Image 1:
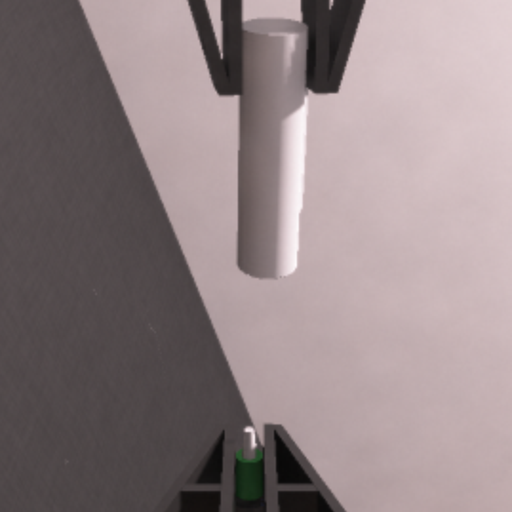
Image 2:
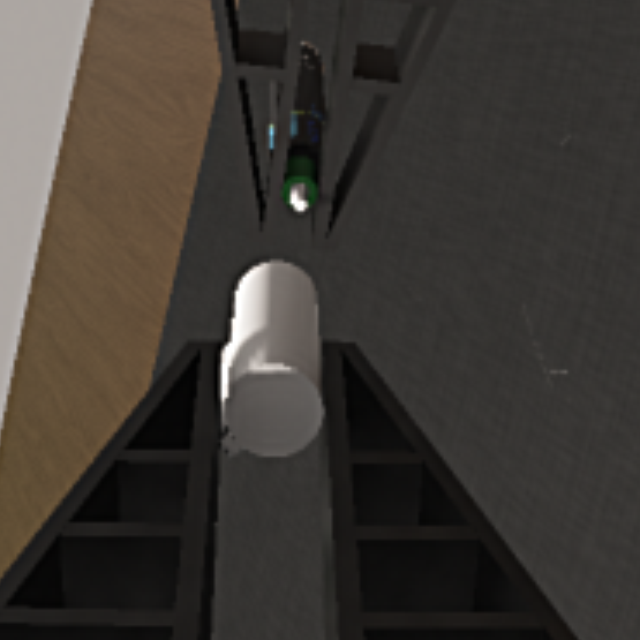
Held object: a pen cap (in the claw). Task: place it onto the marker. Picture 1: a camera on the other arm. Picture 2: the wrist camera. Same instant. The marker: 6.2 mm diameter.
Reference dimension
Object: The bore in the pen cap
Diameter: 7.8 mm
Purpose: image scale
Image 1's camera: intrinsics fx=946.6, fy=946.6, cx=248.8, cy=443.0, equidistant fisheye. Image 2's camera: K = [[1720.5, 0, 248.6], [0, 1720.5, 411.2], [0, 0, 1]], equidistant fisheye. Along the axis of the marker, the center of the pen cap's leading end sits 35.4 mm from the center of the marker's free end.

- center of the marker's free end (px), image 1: [249, 429]
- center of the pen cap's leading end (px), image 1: [266, 265]
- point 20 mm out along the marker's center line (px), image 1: [249, 342]
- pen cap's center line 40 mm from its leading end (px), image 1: [273, 58]
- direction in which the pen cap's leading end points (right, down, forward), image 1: [-0.02, 0.76, 0.65]
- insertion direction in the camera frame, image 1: [0.00, 0.83, 0.56]
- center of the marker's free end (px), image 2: [299, 205]
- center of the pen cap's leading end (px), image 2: [276, 299]
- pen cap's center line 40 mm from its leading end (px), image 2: [274, 394]
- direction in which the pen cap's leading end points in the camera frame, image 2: [0.02, -0.34, 0.94]
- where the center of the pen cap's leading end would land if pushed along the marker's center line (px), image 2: [277, 214]
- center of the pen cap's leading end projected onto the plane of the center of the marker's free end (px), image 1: [265, 424]

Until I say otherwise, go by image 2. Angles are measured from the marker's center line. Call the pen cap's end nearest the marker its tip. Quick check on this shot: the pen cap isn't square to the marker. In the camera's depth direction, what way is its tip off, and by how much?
Away from the camera, 6.3°

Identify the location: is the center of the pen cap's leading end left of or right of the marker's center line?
left

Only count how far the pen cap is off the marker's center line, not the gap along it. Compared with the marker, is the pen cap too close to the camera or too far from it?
Too far

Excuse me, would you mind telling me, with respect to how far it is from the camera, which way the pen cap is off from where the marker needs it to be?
Too far from the camera
